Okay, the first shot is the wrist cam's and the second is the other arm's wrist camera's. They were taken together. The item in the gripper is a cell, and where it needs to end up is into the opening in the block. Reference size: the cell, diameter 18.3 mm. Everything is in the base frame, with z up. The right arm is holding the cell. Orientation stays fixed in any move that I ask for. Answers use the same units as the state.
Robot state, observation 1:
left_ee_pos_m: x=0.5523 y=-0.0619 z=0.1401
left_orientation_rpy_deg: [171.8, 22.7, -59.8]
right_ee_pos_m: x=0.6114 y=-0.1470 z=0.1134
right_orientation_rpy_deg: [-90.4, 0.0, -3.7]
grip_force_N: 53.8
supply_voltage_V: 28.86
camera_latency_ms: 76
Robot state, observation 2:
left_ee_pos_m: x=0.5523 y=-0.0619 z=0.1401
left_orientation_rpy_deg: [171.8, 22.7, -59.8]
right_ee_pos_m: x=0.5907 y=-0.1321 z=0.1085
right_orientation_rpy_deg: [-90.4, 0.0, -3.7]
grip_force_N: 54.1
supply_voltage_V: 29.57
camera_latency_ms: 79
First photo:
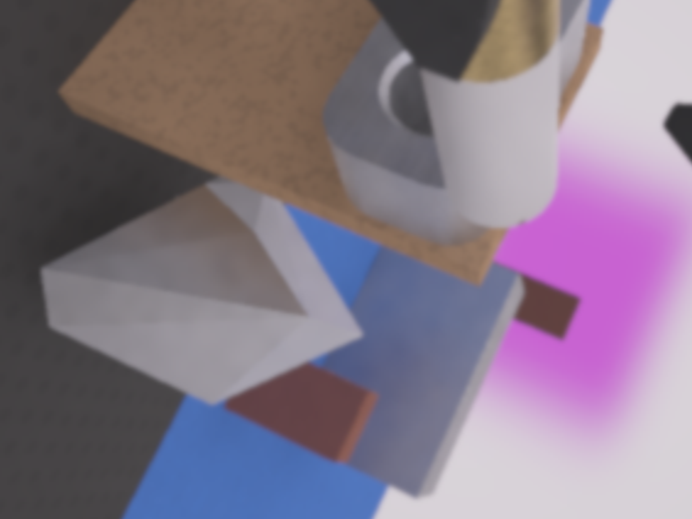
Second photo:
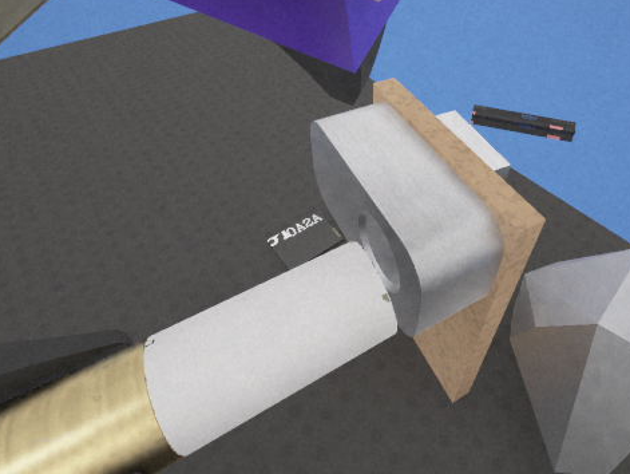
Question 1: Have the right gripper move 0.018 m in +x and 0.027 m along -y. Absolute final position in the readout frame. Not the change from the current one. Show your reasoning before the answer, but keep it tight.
Now at x=0.5907 y=-0.1321 z=0.1085
Move by x=0.0180 y=-0.0270 z=0.0000
x: 0.5907 + 0.0180 = 0.6087
y: -0.1321 - 0.0270 = -0.1591
z: 0.1085 + 0.0000 = 0.1085
Answer: x=0.6087 y=-0.1591 z=0.1085
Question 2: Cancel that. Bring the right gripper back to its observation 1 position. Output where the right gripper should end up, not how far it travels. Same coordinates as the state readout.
x=0.6114 y=-0.1470 z=0.1134
